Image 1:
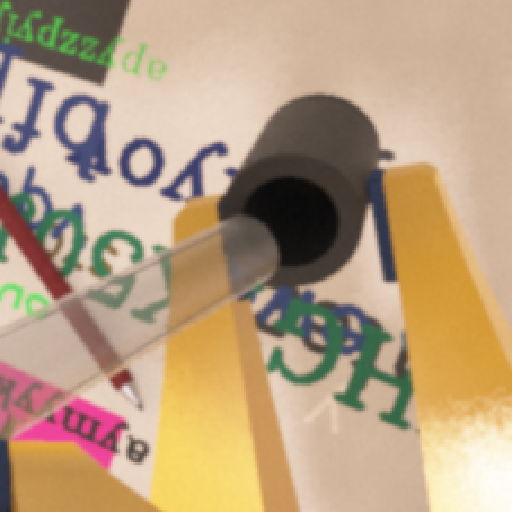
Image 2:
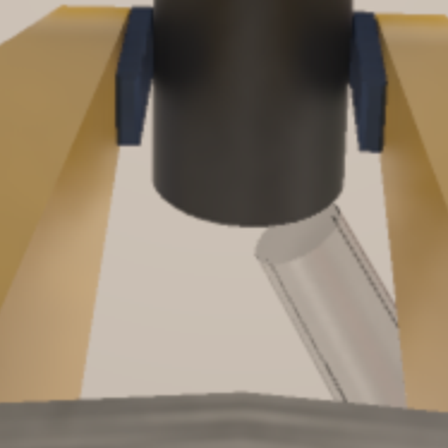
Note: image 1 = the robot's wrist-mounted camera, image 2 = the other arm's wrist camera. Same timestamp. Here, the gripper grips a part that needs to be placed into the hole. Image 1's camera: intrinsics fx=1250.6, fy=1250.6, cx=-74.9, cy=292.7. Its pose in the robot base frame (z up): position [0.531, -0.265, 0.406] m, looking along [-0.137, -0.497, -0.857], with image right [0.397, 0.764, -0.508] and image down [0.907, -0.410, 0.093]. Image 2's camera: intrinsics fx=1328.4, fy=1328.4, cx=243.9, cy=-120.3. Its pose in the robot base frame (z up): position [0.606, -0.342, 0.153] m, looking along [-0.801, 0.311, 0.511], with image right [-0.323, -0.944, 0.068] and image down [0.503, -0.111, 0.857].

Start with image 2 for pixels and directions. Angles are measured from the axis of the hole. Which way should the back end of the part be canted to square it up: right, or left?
It should be canted left.
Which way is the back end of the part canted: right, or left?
It's canted right.
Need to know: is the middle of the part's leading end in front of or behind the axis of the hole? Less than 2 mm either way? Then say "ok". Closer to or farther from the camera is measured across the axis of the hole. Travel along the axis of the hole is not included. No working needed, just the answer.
ok
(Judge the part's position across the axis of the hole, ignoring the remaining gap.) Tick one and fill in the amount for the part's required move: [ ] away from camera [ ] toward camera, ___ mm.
Away from camera, 1 mm
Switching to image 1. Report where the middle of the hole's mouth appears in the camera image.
x=289, y=222
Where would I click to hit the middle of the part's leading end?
x=248, y=248
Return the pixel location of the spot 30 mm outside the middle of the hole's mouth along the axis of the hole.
x=255, y=303
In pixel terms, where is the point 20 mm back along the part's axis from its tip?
x=145, y=304
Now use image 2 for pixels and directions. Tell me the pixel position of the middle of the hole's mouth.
x=247, y=180
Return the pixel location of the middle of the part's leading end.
x=297, y=232
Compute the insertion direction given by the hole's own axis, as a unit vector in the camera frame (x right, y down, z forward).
[0.03, -0.96, -0.26]
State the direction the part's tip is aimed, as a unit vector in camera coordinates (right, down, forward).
[-0.46, -0.86, -0.23]
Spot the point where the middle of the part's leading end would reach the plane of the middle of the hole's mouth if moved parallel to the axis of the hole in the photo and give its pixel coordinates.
x=299, y=189
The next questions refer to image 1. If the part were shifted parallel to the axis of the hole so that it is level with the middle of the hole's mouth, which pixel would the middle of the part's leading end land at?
x=253, y=237
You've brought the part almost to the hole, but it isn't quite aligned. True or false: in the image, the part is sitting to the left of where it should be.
True
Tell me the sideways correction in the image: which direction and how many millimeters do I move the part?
Right, 3 mm
